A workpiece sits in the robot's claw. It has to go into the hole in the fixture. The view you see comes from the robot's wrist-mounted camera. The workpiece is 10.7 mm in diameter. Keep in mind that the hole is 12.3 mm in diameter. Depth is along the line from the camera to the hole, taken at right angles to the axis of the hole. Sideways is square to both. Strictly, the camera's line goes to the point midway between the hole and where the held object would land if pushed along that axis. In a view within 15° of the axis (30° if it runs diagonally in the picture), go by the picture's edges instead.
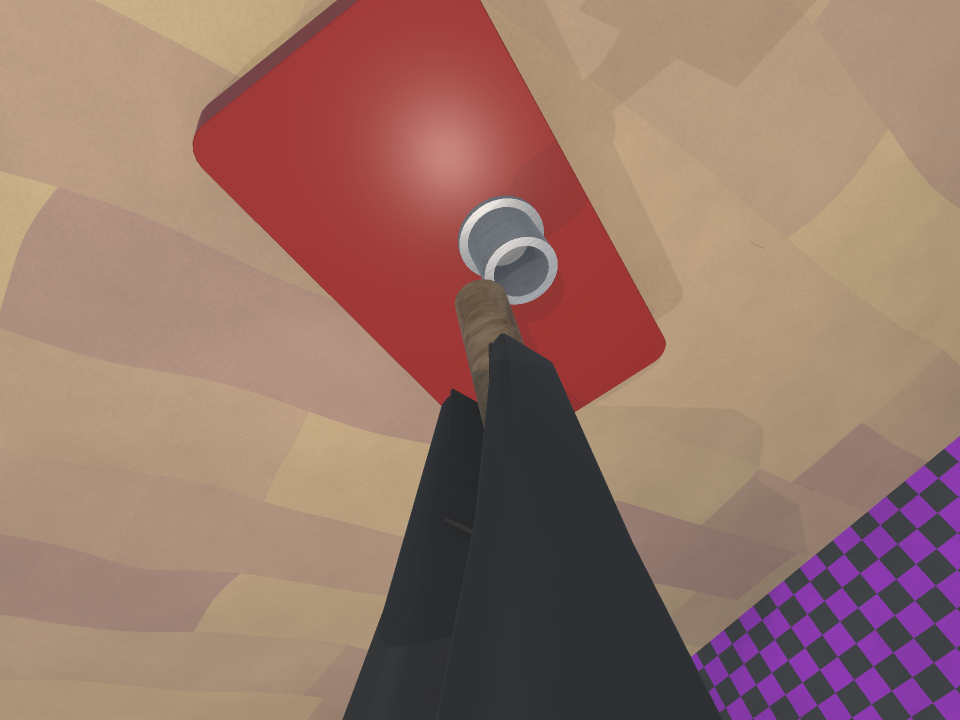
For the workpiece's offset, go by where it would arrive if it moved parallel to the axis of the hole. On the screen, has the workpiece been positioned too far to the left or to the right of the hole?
It has been positioned too far to the left.
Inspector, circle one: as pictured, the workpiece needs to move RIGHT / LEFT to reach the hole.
Right
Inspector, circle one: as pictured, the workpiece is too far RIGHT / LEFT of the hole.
Left
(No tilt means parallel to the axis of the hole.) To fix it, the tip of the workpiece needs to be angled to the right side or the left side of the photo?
It needs to be angled to the left side.
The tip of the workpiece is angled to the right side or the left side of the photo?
It is angled to the right side.
